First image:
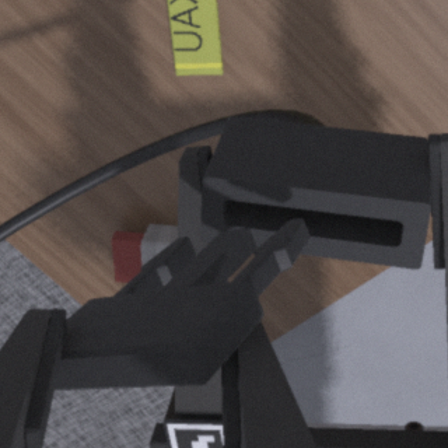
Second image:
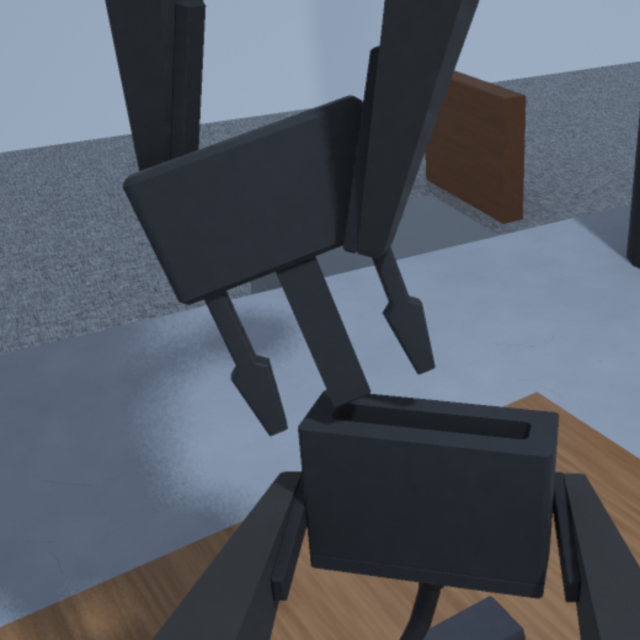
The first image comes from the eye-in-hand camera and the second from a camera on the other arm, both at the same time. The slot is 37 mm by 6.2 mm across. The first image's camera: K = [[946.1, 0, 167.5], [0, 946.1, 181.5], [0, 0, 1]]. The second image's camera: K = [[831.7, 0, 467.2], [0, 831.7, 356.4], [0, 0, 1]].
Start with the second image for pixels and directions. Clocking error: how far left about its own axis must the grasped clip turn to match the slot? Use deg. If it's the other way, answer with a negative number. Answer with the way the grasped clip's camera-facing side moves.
27
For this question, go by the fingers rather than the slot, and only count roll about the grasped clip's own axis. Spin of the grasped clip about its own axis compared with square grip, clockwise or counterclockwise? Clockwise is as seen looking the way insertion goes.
counterclockwise
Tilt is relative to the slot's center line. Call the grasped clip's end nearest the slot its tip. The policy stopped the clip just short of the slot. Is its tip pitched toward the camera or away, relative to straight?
Its tip is pitched toward the camera.
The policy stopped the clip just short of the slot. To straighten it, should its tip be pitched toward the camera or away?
Its tip should be pitched away from the camera.
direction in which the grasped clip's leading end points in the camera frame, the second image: [0.31, 0.87, 0.39]
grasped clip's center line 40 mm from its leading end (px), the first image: [135, 343]
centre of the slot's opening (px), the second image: [430, 420]
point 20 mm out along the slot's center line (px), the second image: [429, 321]
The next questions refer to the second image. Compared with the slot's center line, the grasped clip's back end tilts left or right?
left
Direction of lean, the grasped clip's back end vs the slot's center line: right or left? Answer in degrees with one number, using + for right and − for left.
-18
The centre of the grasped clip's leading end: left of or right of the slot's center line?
left
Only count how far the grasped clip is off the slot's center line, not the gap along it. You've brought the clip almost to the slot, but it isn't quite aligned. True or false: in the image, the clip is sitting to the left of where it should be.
True
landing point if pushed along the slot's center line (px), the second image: [353, 421]
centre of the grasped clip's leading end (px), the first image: [240, 239]
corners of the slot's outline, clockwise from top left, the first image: [223, 199], [404, 221], [400, 248], [222, 224]
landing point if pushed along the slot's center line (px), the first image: [244, 226]
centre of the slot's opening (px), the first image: [311, 223]
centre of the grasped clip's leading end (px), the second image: [352, 397]
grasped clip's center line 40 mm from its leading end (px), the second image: [263, 188]
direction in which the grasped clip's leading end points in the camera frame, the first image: [0.52, -0.41, 0.75]
